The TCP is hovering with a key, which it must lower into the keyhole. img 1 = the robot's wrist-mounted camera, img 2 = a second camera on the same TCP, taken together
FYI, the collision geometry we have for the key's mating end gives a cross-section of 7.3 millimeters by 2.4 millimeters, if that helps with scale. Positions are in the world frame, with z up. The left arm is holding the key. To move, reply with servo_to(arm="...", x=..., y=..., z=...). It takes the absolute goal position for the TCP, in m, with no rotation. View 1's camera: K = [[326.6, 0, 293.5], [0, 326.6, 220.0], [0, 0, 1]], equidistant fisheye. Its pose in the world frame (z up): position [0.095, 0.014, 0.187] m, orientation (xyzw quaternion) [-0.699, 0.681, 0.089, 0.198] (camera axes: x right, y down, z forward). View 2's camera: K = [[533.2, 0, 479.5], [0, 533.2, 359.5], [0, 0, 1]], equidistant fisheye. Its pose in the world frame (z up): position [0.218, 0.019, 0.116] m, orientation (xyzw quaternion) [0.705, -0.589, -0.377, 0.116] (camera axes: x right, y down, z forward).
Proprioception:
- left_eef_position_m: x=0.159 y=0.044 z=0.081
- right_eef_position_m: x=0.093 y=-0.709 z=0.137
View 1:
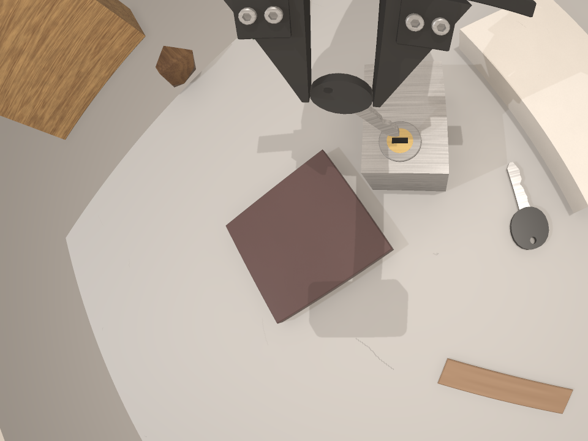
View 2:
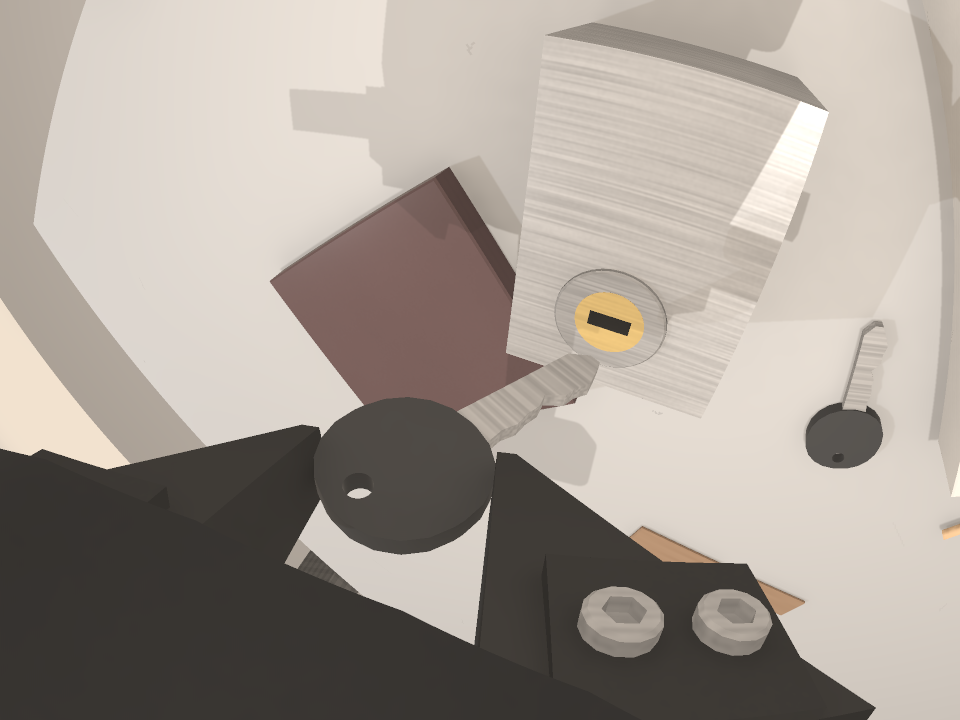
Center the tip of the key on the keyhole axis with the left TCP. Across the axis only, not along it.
servo_to(arm="left", x=0.160, y=0.044, z=0.081)
